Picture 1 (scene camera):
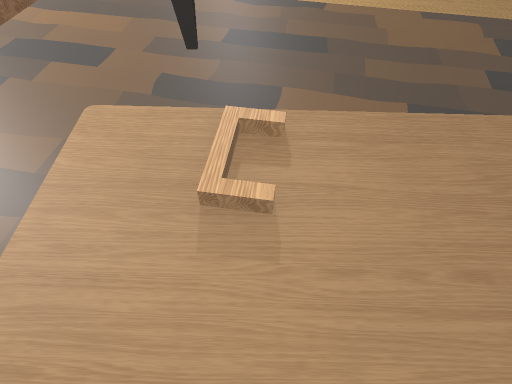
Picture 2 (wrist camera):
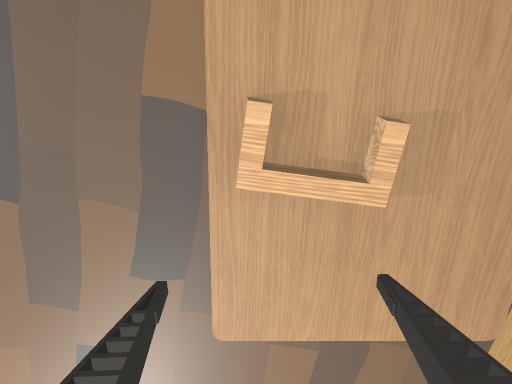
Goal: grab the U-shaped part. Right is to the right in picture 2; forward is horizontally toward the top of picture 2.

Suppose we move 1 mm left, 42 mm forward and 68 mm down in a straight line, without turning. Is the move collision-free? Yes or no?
Yes
